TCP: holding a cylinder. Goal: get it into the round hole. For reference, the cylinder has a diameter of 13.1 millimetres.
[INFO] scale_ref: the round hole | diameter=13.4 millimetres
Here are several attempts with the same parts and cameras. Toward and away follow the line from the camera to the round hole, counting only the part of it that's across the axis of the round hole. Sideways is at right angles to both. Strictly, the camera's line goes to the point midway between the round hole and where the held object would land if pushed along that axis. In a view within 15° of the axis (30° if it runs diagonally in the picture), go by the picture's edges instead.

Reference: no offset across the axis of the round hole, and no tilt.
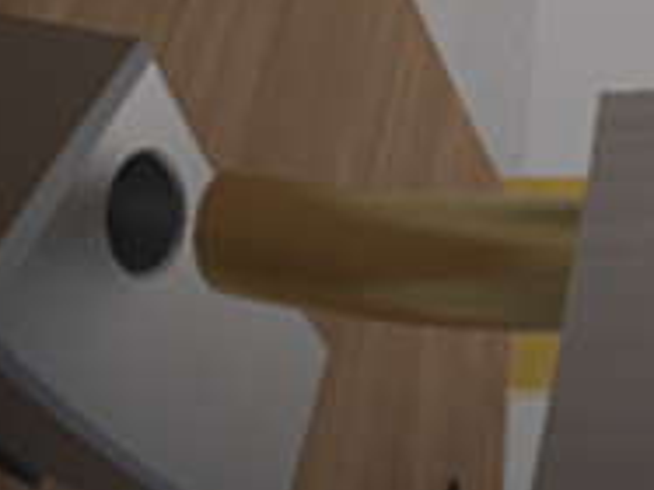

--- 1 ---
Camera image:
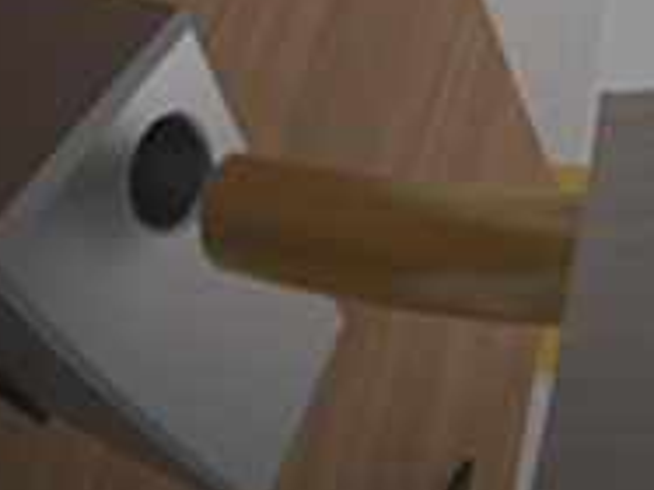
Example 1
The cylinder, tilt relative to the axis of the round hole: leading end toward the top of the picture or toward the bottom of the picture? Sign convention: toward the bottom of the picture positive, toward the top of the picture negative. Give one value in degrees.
3
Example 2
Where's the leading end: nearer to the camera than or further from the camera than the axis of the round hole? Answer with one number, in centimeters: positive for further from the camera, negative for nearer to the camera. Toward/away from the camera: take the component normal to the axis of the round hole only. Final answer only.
-0.11
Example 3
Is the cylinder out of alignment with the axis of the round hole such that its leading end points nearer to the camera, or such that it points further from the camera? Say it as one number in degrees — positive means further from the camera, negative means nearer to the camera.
0
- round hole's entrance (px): (173, 174)

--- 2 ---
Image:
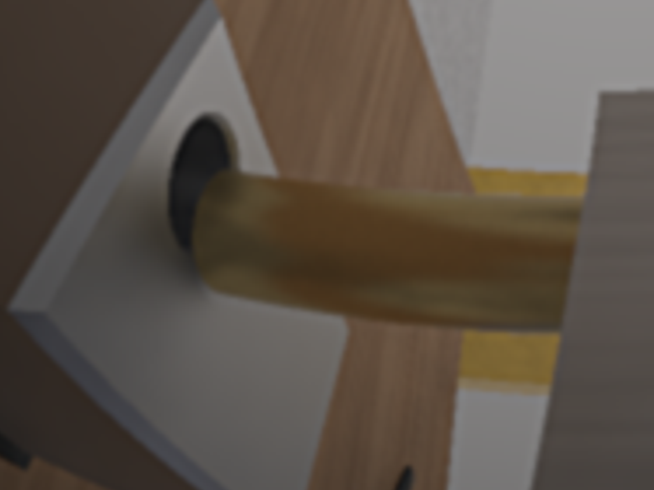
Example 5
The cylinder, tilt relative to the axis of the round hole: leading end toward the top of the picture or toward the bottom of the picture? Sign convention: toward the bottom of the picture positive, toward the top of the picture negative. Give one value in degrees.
3
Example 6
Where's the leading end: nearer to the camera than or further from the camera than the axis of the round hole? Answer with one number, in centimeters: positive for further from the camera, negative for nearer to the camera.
0.47
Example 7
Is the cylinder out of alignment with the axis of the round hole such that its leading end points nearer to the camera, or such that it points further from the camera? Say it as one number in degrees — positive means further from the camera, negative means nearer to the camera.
4
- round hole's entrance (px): (206, 185)

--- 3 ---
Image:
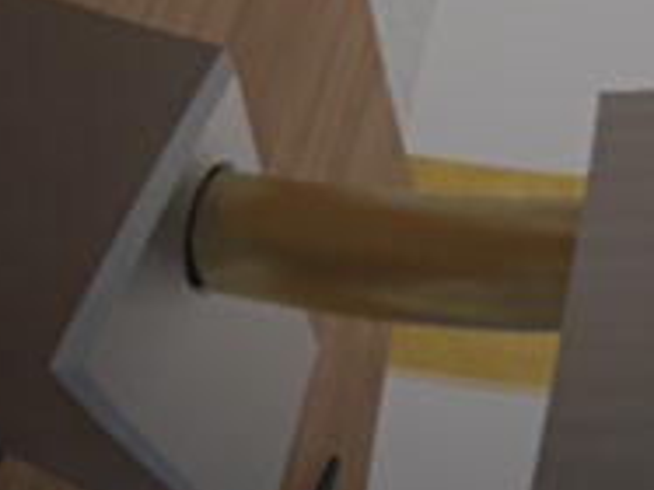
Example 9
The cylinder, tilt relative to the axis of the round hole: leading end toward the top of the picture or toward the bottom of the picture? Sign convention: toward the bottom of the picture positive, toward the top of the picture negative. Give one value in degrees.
5
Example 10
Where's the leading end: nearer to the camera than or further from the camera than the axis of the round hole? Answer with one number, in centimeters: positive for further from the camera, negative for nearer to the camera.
0.00
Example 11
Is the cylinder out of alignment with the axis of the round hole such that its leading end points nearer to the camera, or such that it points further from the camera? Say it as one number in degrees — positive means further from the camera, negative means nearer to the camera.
9
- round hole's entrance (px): (215, 229)

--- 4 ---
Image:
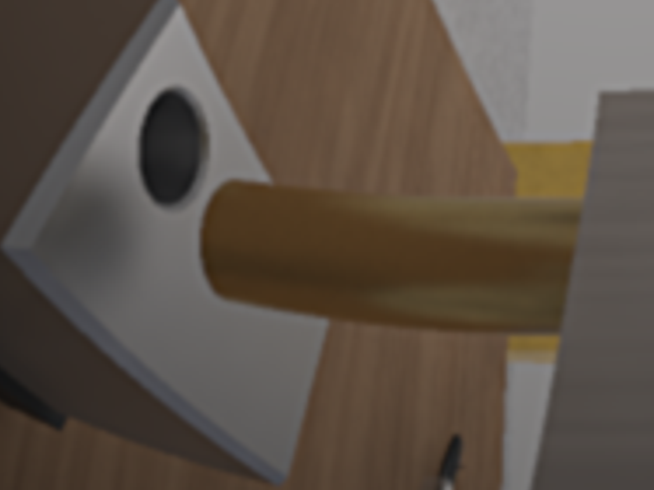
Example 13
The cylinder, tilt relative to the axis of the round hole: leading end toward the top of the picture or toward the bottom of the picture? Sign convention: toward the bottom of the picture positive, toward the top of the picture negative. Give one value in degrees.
1
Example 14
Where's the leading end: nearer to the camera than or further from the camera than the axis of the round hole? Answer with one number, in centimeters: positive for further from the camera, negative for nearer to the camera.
-0.46
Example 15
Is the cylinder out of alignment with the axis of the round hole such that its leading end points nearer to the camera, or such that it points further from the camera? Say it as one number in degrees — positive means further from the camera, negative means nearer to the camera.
2
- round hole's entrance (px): (175, 149)

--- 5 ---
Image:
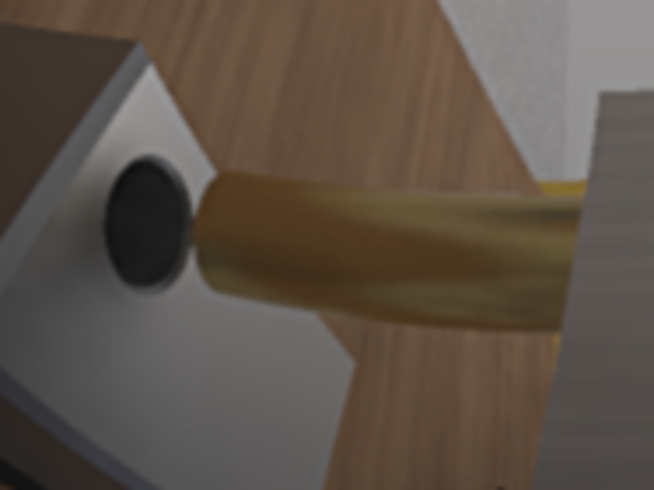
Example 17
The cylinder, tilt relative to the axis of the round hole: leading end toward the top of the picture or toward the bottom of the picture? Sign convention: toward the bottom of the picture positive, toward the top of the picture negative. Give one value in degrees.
-1
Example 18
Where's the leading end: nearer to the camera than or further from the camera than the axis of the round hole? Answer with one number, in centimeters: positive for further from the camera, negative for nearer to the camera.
0.32
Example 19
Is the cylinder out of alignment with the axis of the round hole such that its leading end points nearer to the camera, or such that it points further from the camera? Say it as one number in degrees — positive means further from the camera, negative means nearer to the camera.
-3
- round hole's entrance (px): (151, 225)

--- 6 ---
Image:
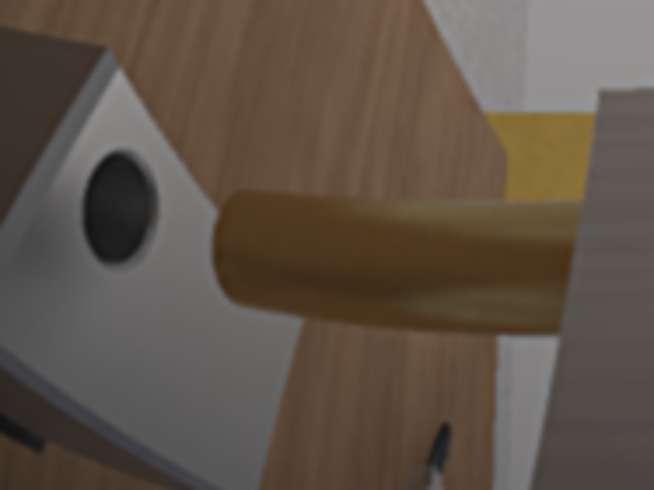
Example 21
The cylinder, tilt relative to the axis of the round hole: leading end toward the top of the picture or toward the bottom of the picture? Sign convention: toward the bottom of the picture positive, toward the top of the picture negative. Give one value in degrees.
2
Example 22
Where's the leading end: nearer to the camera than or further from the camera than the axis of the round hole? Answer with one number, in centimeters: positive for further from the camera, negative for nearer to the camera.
-0.12
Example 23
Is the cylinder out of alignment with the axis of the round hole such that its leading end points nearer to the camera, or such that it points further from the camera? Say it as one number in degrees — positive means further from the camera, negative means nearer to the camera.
6
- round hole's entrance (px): (122, 210)

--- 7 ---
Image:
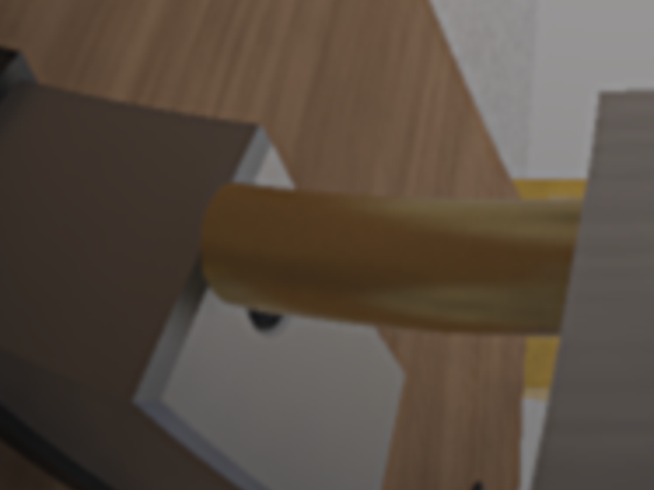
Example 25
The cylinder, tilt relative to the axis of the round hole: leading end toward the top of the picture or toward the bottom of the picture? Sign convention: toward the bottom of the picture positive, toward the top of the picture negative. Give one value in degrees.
1
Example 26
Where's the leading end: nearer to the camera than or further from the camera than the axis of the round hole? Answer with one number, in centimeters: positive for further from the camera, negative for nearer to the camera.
-1.49
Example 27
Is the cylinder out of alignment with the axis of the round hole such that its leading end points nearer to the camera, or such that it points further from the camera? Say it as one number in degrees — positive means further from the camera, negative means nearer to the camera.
2
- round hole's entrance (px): (274, 278)
